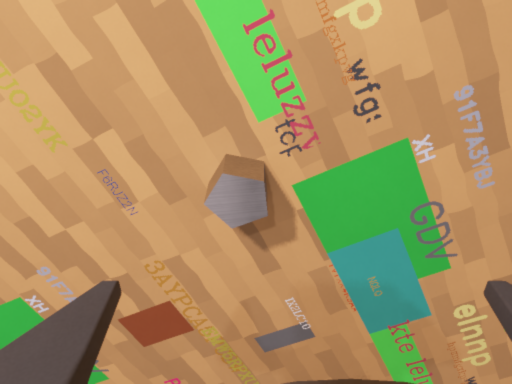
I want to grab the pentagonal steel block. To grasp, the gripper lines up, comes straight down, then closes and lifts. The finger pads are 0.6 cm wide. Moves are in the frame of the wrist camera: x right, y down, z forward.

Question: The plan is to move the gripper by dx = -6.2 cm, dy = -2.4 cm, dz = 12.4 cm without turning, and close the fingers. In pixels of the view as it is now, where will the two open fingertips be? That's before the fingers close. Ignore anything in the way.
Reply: [83, 195] and [254, 194]

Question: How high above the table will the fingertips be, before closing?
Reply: 1.3 cm

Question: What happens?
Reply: A finger hits the pentagonal steel block on the way in.

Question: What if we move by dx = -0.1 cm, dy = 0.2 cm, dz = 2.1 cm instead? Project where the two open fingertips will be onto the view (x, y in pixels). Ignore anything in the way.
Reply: [139, 277] and [447, 277]

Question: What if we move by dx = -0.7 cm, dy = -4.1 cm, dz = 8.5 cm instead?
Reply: [164, 159] and [370, 158]
